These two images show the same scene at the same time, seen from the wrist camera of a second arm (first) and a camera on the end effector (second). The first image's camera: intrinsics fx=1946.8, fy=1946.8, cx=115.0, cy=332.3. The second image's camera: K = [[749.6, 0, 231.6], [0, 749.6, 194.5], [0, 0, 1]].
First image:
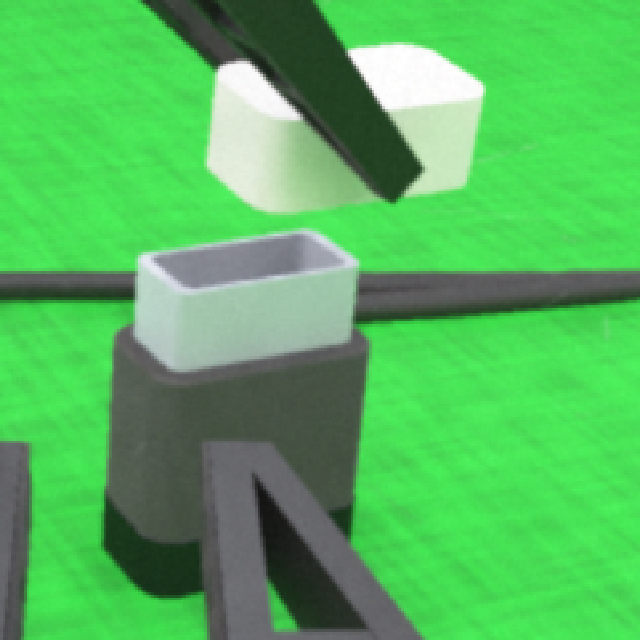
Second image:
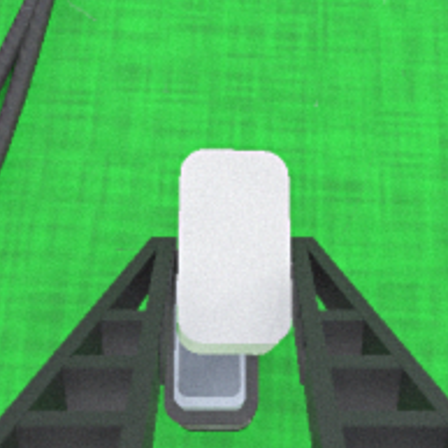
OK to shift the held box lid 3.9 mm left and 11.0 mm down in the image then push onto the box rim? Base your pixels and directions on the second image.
No. Tilt the held box lid's top 5 degrees left, pivoting on its bottom. Then make that move, and push it straight on.

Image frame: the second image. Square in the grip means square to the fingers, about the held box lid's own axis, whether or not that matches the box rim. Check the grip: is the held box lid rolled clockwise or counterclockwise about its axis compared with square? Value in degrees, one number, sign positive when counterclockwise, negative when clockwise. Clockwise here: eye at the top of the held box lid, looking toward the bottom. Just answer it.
0
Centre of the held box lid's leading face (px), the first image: (337,173)
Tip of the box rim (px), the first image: (248,260)
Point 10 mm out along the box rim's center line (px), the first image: (253,195)
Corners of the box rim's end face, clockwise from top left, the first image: (133,255), (312,228), (363,264), (179,295)
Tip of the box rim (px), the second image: (210,330)
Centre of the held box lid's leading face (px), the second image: (228,262)
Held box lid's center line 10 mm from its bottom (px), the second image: (233,248)
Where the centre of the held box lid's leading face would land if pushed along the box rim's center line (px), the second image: (229,278)
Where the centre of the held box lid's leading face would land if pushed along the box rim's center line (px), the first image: (328,260)
